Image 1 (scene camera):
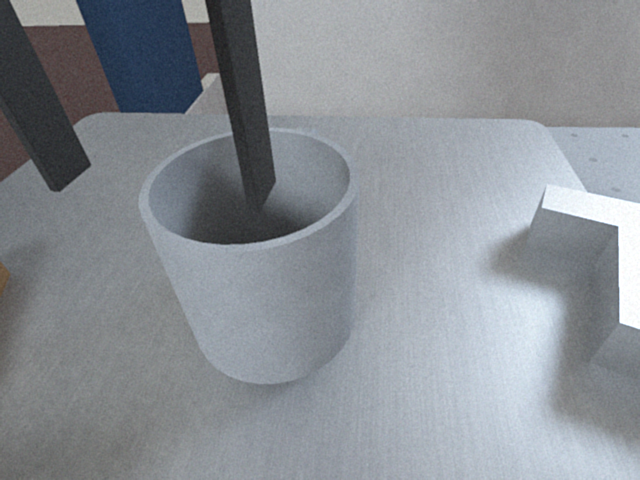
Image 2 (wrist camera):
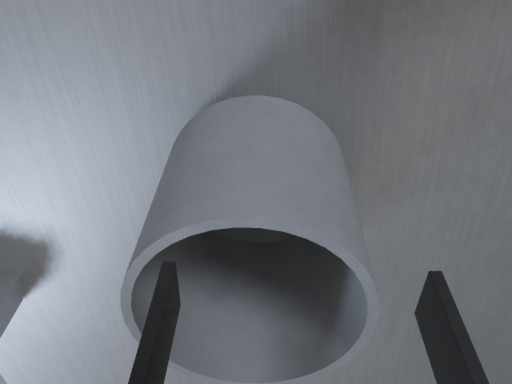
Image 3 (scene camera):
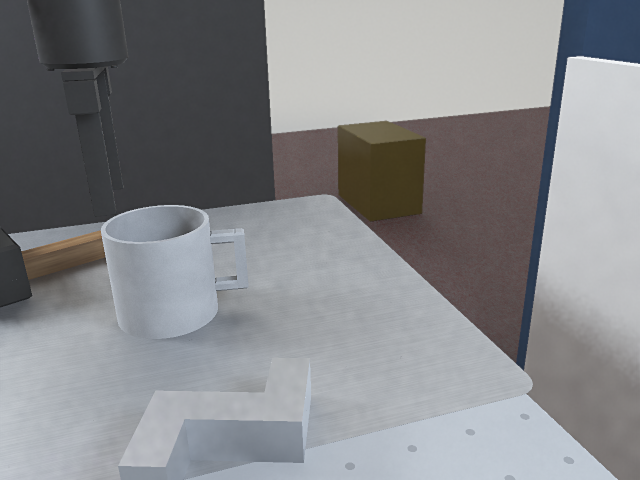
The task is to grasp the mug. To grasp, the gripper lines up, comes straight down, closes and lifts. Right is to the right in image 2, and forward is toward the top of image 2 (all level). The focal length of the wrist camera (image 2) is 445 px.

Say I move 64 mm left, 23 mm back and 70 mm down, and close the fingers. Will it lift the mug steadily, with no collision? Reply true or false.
true
